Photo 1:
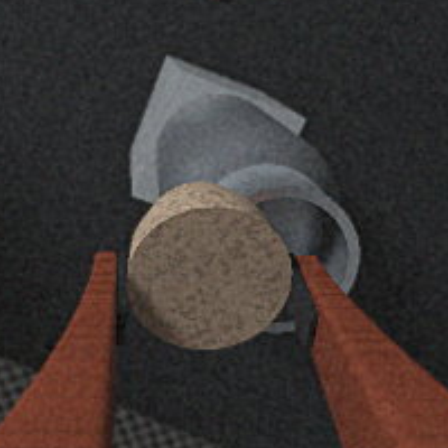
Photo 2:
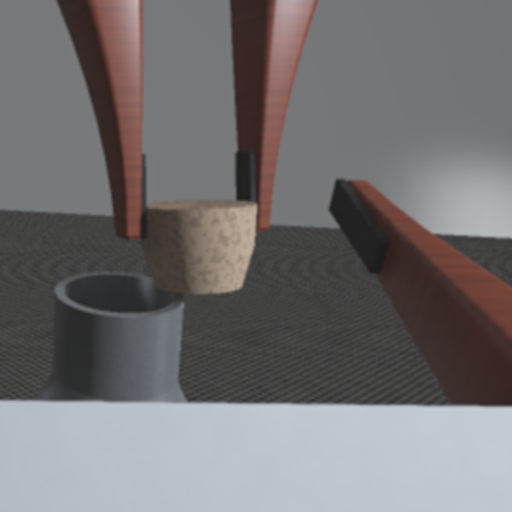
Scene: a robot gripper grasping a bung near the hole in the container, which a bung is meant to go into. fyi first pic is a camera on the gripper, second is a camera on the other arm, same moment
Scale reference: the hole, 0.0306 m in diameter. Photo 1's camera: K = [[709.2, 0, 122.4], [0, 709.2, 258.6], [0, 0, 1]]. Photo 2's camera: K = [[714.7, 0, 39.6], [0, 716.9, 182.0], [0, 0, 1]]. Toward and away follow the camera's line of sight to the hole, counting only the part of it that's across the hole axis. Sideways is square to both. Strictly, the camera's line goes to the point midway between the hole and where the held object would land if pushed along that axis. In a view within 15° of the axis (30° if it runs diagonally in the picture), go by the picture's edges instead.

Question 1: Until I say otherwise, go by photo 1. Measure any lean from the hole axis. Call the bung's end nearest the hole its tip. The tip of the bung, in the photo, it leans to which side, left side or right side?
right

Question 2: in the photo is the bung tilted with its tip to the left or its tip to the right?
right

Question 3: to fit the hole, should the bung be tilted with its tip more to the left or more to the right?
left

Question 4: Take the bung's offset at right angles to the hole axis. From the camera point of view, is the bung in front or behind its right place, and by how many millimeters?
In front, 16.5 mm

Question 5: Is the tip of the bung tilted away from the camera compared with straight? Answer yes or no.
no

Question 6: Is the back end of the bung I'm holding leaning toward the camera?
No.

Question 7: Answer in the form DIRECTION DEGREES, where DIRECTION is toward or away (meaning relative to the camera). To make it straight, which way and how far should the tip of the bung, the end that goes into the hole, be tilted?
away 9

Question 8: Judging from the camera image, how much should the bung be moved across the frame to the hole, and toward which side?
13.7 mm toward the right

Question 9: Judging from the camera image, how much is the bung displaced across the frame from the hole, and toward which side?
13.7 mm toward the left

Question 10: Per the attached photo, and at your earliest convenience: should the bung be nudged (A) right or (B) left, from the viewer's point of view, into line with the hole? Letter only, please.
A
